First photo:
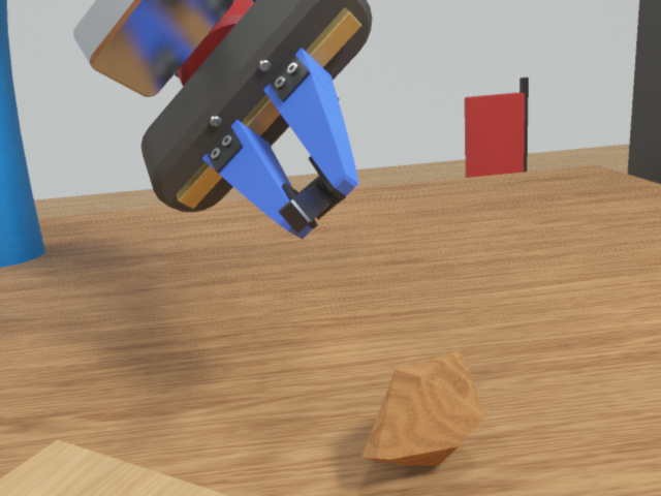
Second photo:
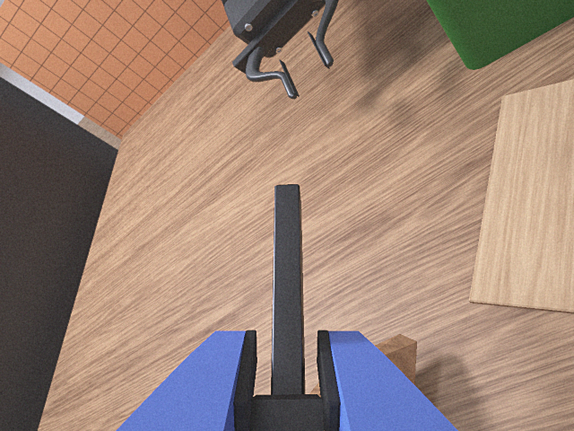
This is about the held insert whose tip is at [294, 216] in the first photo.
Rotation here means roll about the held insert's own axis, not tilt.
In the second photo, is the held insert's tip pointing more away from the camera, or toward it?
Away
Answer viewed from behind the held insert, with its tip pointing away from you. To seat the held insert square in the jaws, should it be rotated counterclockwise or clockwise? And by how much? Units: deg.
5° clockwise
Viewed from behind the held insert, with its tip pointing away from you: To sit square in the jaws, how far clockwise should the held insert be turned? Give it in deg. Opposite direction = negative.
5
